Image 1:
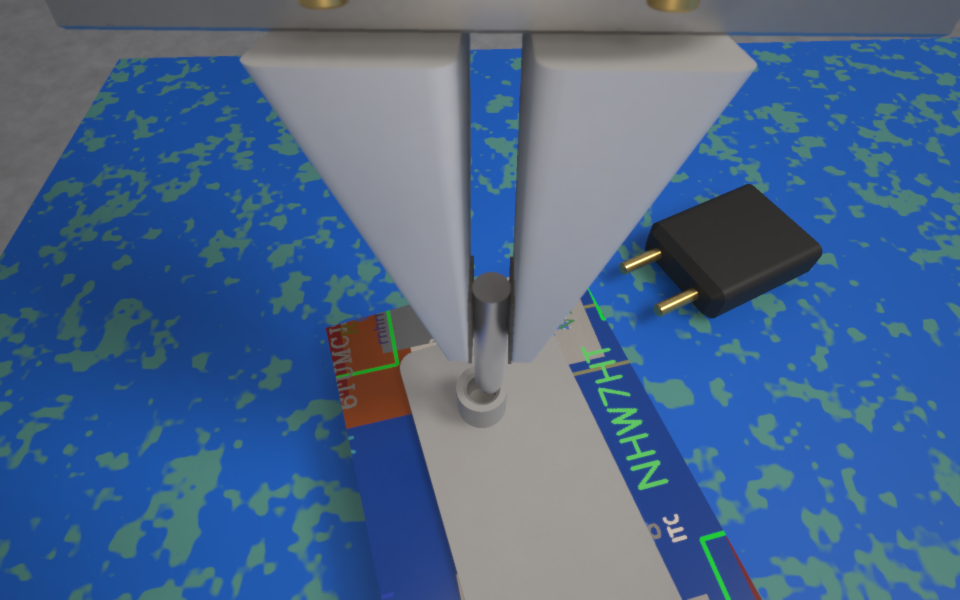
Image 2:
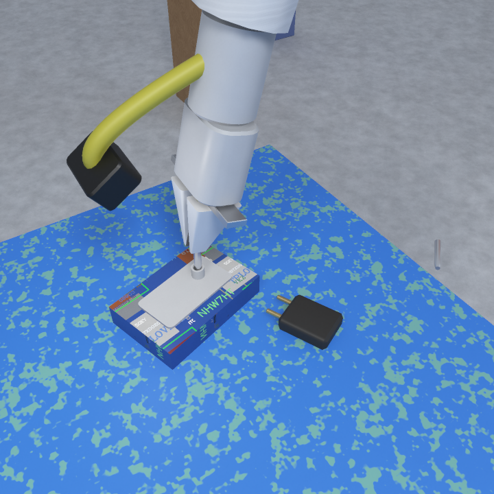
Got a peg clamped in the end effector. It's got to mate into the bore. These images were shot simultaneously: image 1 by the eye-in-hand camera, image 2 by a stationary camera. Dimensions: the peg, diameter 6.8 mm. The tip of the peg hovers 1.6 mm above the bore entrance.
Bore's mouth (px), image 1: (481, 387)
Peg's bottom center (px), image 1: (489, 384)
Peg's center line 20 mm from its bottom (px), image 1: (490, 342)
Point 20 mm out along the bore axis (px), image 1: (481, 345)
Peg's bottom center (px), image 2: (198, 267)
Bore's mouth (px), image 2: (197, 267)
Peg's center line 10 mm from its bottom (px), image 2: (197, 259)
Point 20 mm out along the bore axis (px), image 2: (196, 251)
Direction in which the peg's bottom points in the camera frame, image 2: [0.00, 0.72, 0.69]
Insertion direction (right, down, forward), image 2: [0.00, 0.72, 0.69]
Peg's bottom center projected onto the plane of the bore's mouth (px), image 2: (198, 268)
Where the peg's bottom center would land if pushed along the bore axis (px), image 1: (489, 387)
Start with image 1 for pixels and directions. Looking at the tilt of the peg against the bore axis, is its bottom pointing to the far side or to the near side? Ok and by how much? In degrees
0 degrees
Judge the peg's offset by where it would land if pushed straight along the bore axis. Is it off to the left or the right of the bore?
right
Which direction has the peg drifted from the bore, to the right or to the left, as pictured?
It has drifted to the right.
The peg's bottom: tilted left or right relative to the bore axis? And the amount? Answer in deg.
0 degrees
